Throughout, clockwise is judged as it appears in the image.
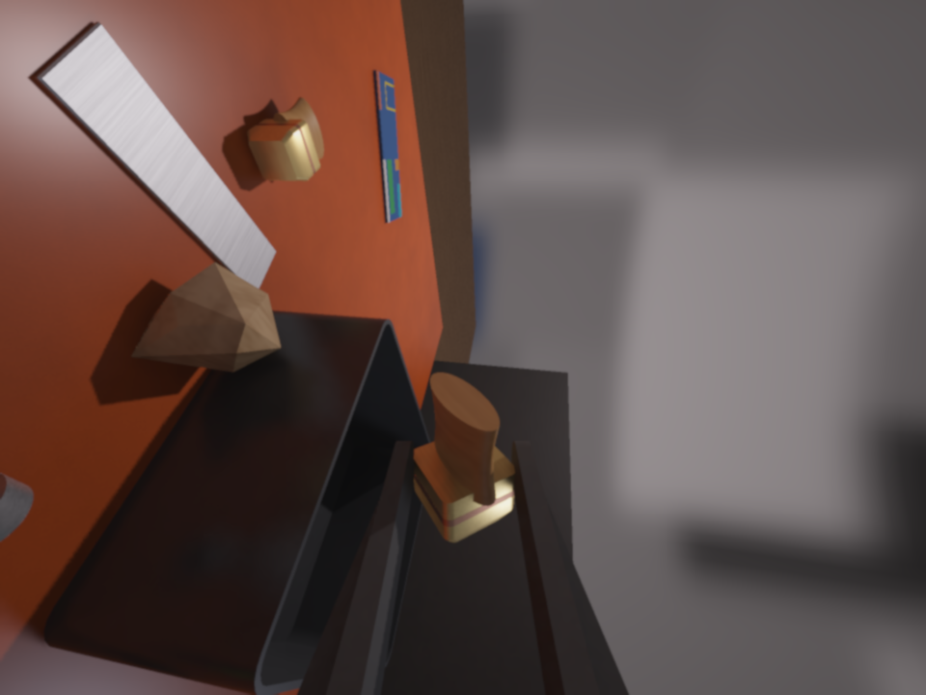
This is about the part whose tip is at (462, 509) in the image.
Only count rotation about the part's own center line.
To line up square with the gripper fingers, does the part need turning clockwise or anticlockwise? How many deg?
30° clockwise
